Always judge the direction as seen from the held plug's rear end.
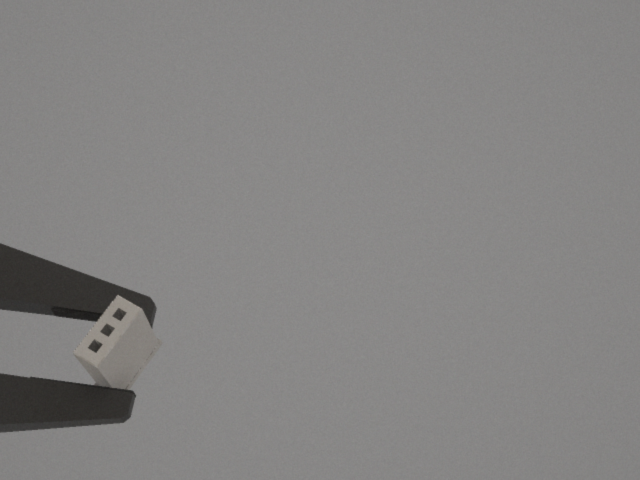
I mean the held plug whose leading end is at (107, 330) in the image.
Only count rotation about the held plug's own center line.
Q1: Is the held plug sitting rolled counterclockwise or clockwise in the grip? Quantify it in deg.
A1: 23 degrees counterclockwise

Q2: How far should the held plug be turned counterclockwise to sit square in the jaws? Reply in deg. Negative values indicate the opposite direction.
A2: -23
